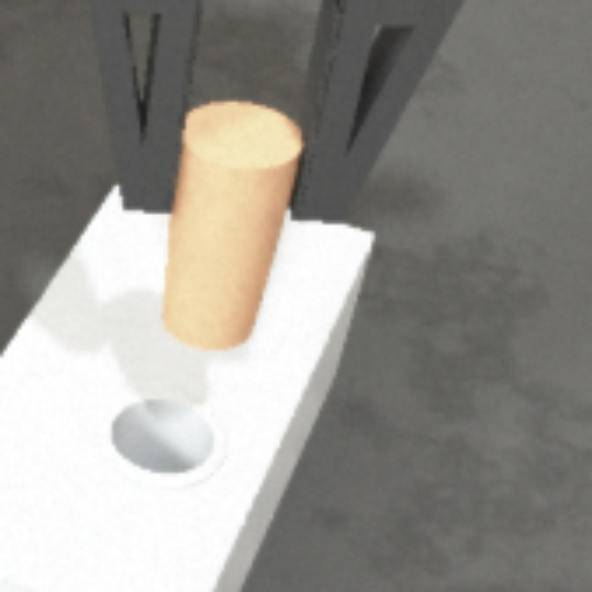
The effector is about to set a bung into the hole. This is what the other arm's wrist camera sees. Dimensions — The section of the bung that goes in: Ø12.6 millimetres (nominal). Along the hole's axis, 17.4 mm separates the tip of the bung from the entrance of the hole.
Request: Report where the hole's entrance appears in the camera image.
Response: (162, 435)
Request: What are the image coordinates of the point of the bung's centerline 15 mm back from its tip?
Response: (226, 217)
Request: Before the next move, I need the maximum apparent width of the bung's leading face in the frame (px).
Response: 92
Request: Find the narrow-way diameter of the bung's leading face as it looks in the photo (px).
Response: 56
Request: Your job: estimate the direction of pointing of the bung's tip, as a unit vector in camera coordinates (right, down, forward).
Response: [-0.02, 0.73, 0.69]
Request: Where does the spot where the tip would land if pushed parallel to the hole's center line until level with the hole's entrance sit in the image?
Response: (187, 423)
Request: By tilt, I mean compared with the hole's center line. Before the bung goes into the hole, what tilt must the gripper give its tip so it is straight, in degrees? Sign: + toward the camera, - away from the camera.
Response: -2°
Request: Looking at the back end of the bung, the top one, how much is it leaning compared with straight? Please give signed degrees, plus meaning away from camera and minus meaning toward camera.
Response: +2°
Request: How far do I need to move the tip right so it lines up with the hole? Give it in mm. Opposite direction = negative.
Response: -2.8
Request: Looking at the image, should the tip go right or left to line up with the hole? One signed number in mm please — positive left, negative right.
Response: 2.8
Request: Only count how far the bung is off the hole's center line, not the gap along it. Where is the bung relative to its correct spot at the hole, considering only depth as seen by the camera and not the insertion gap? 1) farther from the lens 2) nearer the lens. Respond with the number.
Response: 1
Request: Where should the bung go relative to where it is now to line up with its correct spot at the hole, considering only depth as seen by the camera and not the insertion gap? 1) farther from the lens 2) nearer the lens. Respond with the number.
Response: 2
